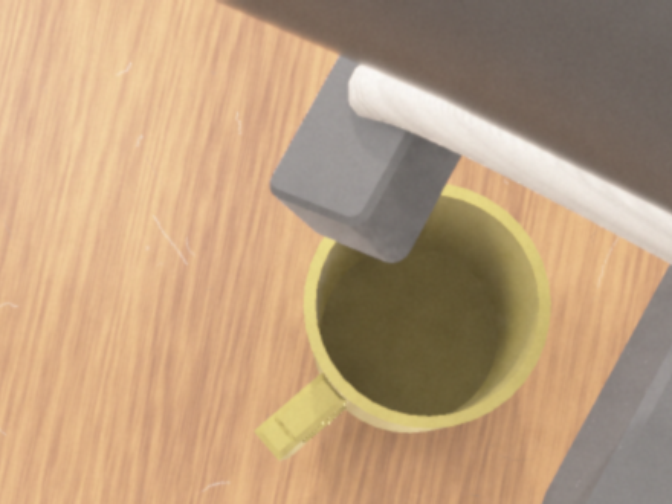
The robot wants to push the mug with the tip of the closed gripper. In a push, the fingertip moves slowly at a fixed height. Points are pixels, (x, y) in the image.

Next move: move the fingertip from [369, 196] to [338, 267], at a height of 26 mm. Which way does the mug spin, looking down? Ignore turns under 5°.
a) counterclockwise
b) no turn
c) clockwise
a
